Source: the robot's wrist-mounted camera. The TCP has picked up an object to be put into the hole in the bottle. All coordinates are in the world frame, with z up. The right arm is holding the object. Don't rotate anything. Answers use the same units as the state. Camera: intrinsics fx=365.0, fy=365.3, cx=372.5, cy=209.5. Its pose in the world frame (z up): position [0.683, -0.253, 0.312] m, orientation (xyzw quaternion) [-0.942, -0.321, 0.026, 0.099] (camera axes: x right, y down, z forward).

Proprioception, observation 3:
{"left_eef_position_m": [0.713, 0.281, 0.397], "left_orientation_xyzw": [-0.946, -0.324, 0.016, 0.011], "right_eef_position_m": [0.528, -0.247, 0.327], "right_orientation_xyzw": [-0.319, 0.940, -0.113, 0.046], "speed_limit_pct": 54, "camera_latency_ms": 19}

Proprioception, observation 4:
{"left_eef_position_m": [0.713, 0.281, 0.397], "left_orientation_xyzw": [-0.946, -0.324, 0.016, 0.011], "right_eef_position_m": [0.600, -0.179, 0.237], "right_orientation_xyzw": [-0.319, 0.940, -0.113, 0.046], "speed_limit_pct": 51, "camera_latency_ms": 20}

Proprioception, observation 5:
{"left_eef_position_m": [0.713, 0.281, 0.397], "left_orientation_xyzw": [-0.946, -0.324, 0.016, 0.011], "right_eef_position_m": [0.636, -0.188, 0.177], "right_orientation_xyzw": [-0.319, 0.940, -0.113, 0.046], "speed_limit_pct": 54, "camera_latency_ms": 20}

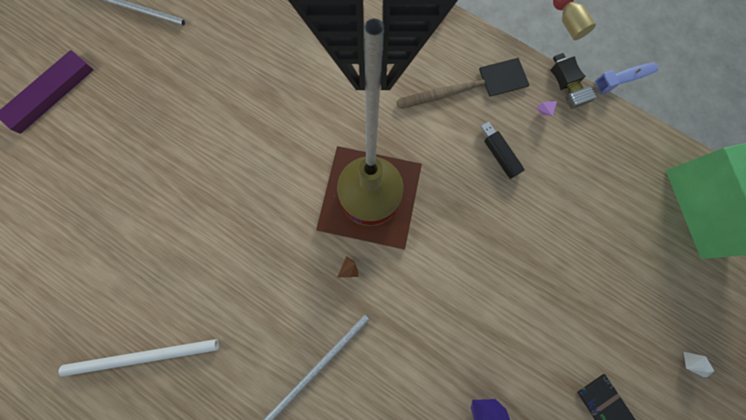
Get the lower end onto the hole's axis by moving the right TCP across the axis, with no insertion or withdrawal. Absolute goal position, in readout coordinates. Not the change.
[0.639, -0.191, 0.177]

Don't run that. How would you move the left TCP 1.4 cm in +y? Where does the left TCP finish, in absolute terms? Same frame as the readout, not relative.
[0.713, 0.295, 0.397]
